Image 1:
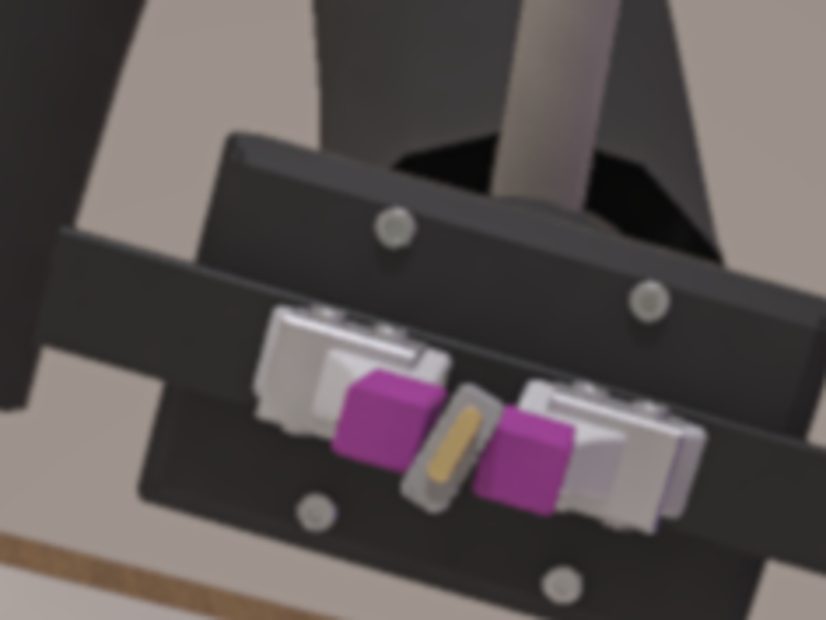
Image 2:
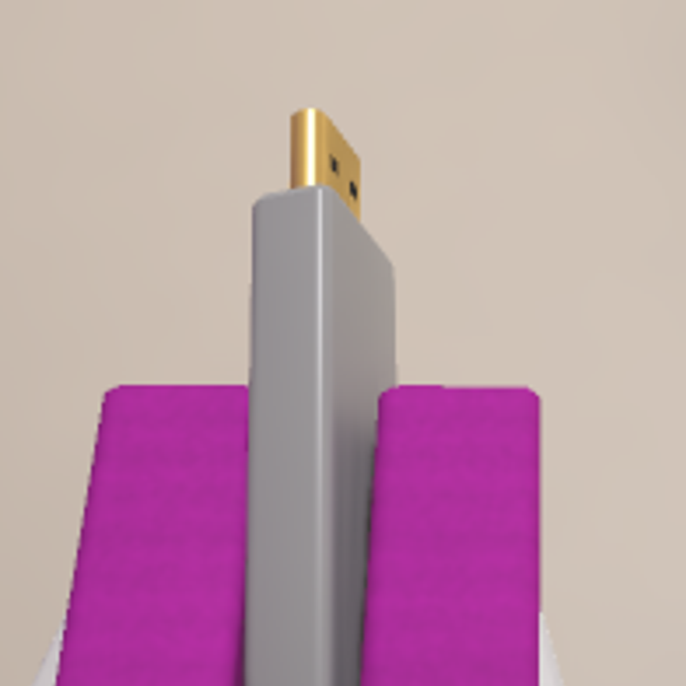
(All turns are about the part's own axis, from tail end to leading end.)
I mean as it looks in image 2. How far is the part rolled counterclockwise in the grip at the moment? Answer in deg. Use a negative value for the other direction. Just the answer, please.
+15
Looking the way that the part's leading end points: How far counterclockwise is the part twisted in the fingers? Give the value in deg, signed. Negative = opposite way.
+15
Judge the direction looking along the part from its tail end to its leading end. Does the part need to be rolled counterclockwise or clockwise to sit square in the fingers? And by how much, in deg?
15 degrees clockwise
